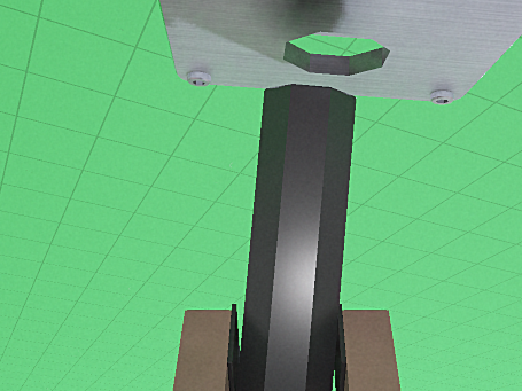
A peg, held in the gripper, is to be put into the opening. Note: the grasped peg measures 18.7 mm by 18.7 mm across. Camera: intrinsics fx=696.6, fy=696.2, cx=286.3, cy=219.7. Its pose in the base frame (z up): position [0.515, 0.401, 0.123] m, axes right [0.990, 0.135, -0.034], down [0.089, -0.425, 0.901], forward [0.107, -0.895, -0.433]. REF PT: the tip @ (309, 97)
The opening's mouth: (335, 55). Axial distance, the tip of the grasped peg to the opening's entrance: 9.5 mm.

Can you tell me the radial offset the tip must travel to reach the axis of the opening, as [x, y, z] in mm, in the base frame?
[4.9, 0.3, 0.0]
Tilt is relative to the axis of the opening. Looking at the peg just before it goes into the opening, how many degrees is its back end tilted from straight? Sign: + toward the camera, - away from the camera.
-5°
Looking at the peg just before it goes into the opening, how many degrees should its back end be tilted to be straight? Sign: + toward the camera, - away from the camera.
+5°
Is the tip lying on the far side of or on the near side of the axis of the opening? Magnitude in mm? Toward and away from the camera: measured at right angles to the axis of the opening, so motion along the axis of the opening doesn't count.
0 mm
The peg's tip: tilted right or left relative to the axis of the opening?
right
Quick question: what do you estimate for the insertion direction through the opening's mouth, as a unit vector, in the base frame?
[-0.02, 0.28, -0.96]
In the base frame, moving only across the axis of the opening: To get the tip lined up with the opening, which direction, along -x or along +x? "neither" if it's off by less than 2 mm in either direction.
+x
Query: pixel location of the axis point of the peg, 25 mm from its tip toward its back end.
(299, 216)
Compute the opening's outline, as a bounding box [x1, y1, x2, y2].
[283, 32, 389, 75]
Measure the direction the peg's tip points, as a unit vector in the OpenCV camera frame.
[0.09, -0.99, 0.08]
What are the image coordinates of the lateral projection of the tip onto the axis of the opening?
(333, 98)
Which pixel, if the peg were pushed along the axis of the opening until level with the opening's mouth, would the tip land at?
(312, 53)
